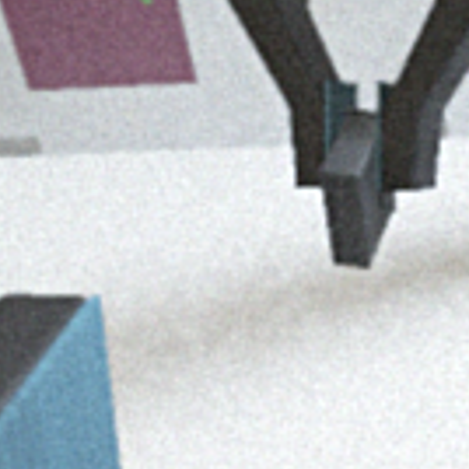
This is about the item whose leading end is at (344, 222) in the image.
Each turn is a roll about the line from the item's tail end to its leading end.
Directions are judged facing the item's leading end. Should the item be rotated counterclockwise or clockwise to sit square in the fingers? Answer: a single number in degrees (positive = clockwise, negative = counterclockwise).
-6

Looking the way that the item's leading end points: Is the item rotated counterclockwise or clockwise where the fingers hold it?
Counterclockwise

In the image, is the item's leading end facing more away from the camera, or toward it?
Toward
